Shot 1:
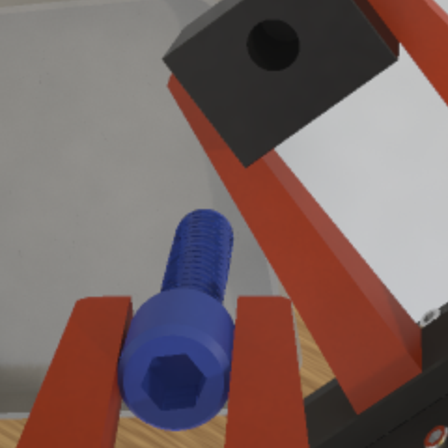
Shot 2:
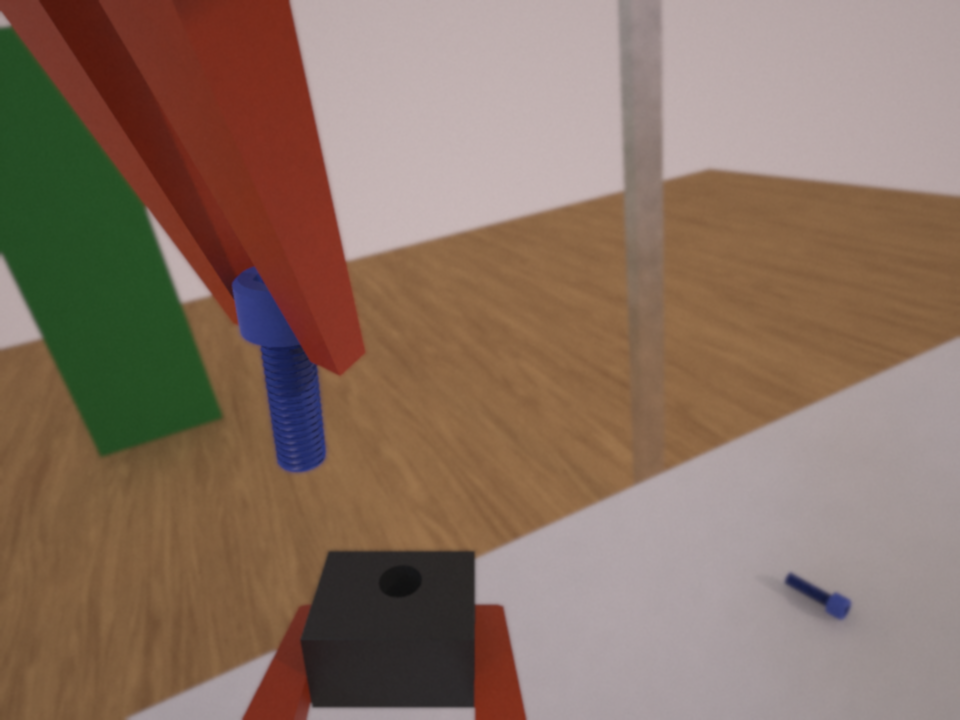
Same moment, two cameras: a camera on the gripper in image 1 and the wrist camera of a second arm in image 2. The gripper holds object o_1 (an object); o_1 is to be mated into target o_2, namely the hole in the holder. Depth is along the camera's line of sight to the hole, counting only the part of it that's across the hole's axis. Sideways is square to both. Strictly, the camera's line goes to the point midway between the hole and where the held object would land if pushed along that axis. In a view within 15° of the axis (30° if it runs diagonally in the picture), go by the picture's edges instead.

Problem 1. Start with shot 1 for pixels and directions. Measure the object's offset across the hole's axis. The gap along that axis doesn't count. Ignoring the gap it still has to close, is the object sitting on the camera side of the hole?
No
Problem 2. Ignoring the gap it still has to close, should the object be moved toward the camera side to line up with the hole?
Yes
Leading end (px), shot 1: (204, 234)
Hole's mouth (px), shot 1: (273, 45)
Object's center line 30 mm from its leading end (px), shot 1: (176, 371)
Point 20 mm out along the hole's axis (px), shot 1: (256, 85)
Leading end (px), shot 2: (302, 458)
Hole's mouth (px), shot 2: (400, 580)
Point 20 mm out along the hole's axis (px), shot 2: (394, 501)
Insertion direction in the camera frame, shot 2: [0.00, 0.90, 0.43]
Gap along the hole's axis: 36 mm
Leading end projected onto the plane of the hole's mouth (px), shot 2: (325, 618)
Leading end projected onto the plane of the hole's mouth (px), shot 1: (245, 134)
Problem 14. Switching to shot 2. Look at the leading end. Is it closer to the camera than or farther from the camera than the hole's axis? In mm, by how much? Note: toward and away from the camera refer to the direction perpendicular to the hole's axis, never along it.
Closer, 6 mm
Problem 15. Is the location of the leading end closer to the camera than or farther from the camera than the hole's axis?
Closer
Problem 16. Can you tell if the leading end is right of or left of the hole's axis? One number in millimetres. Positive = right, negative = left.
-15
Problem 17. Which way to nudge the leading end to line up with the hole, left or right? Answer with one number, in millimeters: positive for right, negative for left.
+15
